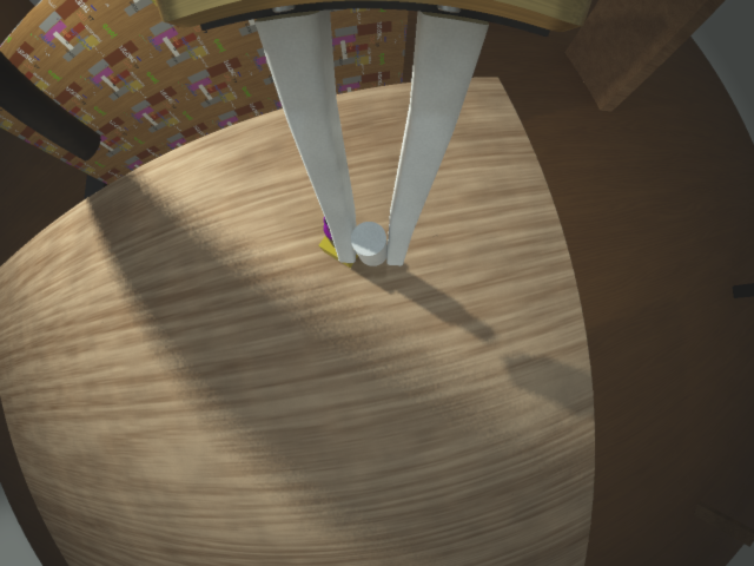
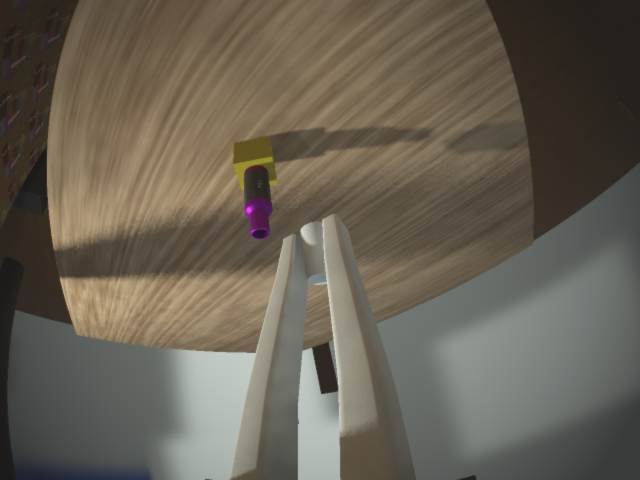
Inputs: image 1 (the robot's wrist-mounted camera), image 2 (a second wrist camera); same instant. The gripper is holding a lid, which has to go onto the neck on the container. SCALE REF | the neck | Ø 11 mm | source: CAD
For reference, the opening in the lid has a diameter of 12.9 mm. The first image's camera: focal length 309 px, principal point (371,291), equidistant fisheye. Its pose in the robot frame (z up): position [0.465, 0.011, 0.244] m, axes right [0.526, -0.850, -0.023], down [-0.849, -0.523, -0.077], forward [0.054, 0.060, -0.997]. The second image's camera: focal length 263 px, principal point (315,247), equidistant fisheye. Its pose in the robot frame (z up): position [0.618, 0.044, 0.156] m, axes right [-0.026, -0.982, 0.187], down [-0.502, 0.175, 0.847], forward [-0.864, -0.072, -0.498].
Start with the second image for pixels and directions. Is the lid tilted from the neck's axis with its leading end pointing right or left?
Right
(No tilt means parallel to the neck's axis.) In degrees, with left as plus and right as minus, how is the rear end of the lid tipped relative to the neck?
+3°
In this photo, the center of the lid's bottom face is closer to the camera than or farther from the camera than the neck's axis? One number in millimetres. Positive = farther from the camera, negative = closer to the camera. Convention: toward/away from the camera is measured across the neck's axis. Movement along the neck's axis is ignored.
+3.4
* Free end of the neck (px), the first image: (332,219)
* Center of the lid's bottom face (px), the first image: (373,251)
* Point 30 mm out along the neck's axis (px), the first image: (323,201)
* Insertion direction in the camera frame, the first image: [0.02, 0.08, 1.00]
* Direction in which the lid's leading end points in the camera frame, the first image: [0.08, 0.08, 0.99]
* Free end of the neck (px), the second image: (260,234)
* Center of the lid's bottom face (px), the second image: (314,229)
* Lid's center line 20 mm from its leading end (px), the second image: (320,260)
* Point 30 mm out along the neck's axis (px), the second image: (265,283)
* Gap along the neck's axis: 0.6 mm
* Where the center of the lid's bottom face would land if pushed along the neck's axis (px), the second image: (314,228)
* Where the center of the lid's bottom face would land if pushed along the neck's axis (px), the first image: (373,251)
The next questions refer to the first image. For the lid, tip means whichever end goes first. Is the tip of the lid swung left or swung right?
It's swung right.
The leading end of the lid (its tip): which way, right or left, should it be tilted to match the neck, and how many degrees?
Left, 3°
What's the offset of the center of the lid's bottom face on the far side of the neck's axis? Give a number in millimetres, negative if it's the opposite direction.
-26.0
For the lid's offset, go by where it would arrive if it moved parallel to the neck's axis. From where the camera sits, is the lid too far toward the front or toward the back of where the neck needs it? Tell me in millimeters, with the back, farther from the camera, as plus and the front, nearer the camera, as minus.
-26.0 mm
